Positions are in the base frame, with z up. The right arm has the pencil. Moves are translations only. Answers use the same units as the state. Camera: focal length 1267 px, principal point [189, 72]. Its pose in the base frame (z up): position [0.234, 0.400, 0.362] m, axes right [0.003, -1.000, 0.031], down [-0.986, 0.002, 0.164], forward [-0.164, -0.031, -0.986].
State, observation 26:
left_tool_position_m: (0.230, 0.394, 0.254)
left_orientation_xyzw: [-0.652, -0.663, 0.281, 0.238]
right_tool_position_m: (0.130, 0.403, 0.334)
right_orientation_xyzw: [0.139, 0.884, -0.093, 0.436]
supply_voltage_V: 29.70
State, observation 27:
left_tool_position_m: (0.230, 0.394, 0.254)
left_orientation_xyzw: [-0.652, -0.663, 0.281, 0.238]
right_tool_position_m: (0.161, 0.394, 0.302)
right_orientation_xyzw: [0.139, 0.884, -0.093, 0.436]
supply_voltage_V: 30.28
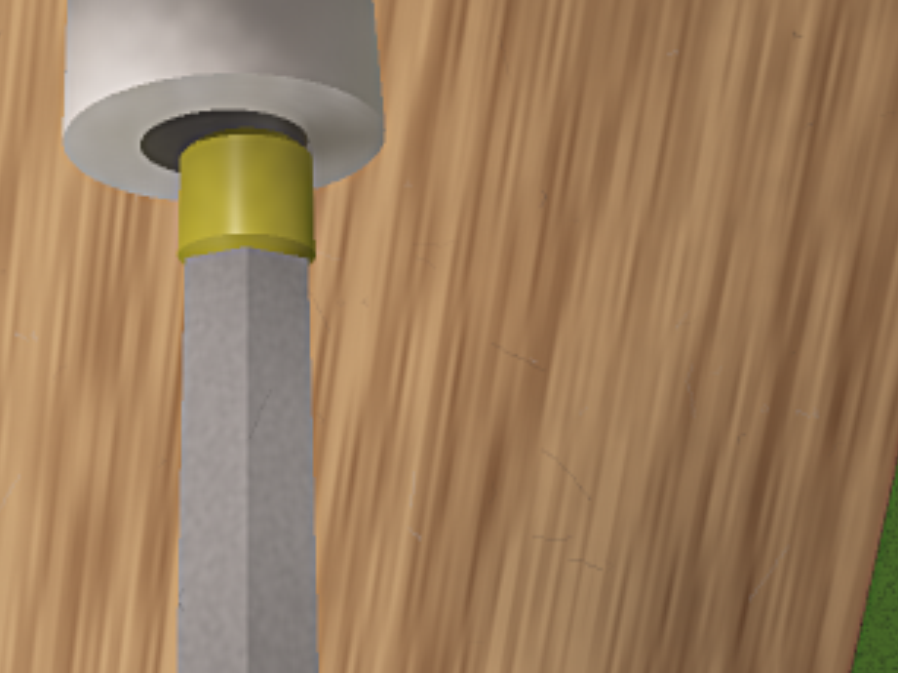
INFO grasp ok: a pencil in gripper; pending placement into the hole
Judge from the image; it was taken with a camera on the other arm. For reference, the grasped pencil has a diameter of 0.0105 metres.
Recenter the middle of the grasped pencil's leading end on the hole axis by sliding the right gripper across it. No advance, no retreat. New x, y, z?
(0.161, 0.396, 0.302)

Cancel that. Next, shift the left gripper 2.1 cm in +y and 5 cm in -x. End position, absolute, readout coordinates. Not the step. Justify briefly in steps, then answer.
Now at (0.230, 0.394, 0.254)
Move by (-0.050, 0.021, 0.000)
x: 0.230 - 0.050 = 0.180
y: 0.394 + 0.021 = 0.415
z: 0.254 + 0.000 = 0.254
Final answer: (0.180, 0.415, 0.254)

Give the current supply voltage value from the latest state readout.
30.28 V

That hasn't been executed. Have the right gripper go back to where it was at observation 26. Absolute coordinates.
(0.130, 0.403, 0.334)
